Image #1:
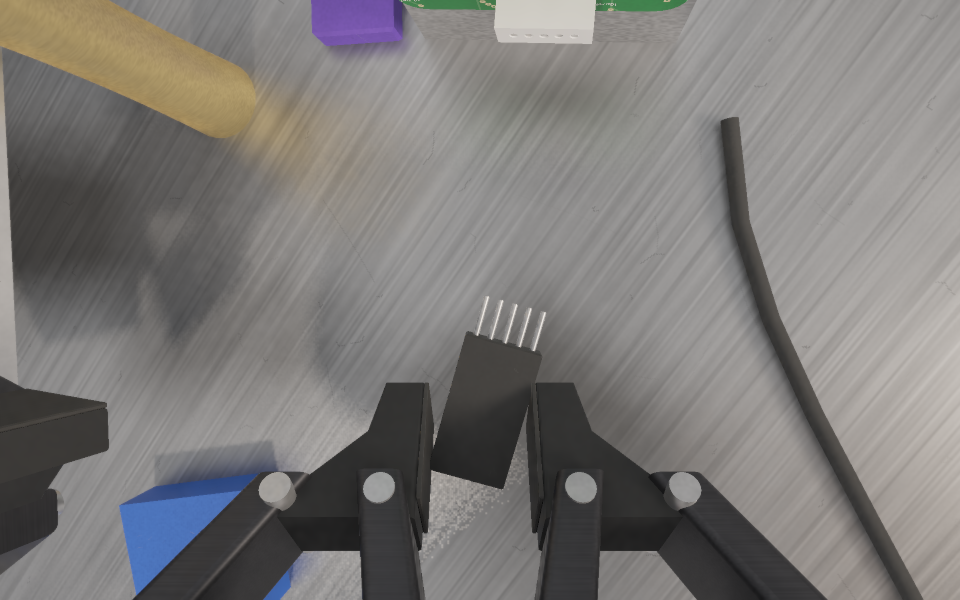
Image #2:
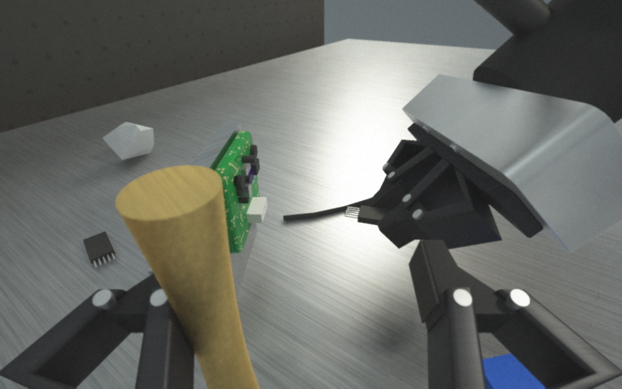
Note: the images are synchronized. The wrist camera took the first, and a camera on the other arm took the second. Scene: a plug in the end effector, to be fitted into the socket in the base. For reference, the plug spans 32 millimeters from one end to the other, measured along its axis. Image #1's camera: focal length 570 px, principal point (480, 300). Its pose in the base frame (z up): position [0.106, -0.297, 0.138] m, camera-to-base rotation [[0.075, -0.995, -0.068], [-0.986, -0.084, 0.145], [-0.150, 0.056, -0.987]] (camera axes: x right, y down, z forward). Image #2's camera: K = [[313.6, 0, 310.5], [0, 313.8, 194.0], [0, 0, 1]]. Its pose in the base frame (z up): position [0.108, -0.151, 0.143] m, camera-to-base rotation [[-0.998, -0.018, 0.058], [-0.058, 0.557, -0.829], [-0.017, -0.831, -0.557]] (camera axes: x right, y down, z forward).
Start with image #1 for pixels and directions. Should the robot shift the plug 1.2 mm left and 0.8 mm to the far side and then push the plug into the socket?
Not yet. That move goes the wrong way. Swing the plug's back end 12 deg right, pivoting on its tip. Twist it 9 deg counterclockwise, as seen from its back end. Move the plug 1.2 mm right and 0.8 mm to the far side. Then push it straight in.
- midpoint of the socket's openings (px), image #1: (543, 36)
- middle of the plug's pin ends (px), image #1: (515, 304)
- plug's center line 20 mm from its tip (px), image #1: (483, 412)
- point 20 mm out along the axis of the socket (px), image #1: (534, 156)
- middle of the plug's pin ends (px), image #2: (345, 211)
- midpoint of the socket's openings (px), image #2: (264, 209)
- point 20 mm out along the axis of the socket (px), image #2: (300, 210)
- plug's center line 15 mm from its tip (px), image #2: (373, 215)
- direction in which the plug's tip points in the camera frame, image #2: [-0.97, -0.14, 0.22]
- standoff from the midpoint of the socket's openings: 45.3 mm
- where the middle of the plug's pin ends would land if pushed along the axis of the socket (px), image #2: (263, 209)
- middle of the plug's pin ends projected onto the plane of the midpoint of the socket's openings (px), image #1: (536, 33)
